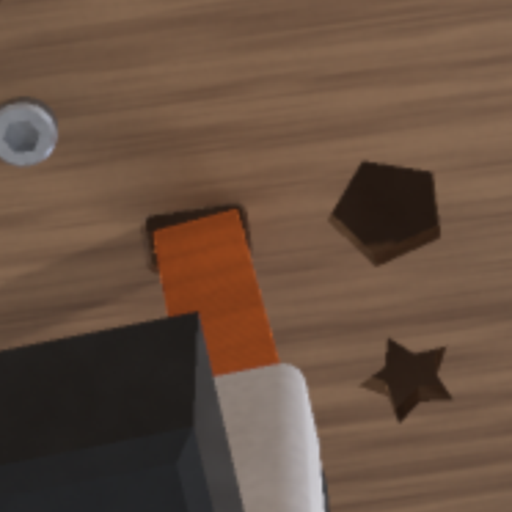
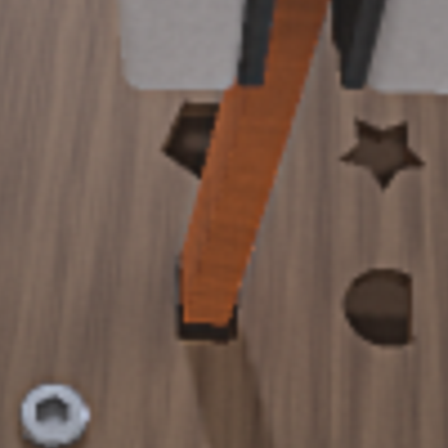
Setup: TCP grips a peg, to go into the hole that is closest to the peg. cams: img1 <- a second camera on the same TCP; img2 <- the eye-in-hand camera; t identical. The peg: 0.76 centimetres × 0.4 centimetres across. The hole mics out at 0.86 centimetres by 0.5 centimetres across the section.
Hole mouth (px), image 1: [196, 238]
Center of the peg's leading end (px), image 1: [199, 239]
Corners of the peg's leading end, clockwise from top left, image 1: [152, 231], [237, 208], [245, 247], [161, 270]
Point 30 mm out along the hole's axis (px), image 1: [186, 453]
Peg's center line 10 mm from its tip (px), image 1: [215, 308]
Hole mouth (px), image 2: [206, 296]
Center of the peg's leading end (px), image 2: [204, 288]
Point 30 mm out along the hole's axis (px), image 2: [234, 97]
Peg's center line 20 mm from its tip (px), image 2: [247, 138]
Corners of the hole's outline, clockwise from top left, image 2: [181, 252], [235, 256], [232, 340], [175, 336]
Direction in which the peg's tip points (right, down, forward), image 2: [-0.05, 0.69, 0.72]
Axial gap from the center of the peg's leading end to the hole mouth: 1 mm
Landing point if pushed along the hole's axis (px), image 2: [203, 292]
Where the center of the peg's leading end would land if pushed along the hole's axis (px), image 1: [199, 234]
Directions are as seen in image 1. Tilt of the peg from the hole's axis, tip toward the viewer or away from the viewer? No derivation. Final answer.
Toward
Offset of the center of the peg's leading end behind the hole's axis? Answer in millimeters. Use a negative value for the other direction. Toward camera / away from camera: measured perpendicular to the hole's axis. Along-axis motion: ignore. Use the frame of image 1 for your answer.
0
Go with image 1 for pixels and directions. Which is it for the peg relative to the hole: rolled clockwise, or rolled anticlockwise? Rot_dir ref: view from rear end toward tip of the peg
Anticlockwise
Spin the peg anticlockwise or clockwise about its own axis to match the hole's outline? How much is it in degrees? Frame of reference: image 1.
Clockwise, 4°
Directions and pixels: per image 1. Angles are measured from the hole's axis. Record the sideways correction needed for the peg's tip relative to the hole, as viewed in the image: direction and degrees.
Right, 9°
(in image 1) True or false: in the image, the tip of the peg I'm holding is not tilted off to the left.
False
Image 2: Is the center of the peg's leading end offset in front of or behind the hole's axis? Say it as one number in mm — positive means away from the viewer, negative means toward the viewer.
0
